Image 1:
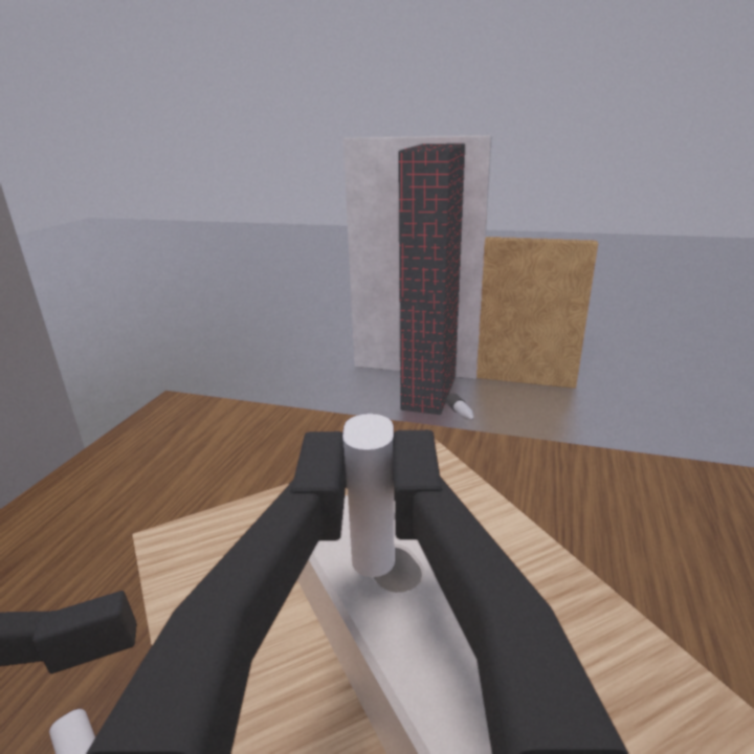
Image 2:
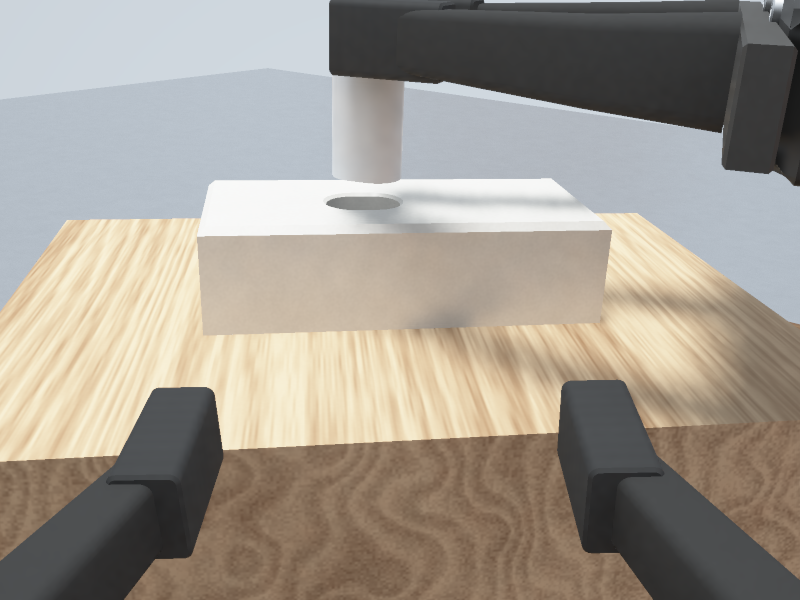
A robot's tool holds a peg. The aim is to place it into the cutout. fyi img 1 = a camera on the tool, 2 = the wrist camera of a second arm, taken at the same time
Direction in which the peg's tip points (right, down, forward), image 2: [-0.03, 0.92, 0.38]
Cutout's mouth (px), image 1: (394, 566)

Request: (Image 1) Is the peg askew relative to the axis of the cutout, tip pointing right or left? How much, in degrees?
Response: 0.0 degrees

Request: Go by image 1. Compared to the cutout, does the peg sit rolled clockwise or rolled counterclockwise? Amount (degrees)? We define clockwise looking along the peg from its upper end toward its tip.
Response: Clockwise, 28.5 degrees

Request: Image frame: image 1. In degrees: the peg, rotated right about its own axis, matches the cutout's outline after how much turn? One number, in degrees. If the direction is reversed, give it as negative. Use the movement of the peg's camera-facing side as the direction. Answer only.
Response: 28.5
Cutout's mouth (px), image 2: (363, 201)
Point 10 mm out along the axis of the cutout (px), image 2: (363, 159)
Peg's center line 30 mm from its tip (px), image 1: (369, 464)
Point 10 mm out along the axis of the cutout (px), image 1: (393, 539)
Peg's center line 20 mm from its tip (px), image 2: (368, 86)
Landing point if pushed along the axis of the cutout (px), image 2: (366, 208)
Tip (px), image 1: (373, 554)
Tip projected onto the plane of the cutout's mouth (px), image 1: (374, 575)
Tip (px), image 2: (366, 176)

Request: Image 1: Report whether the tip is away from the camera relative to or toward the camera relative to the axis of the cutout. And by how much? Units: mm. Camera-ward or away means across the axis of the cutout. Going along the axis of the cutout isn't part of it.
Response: Toward, 3 mm

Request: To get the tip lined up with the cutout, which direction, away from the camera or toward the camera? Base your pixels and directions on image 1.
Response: Away

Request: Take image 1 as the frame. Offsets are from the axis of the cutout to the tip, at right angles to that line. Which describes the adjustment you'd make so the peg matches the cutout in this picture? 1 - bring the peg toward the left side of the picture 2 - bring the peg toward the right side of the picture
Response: 2

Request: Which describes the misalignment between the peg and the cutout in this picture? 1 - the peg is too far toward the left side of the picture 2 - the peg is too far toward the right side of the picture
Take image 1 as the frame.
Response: 1
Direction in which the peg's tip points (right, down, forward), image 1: [0.03, 0.90, 0.44]
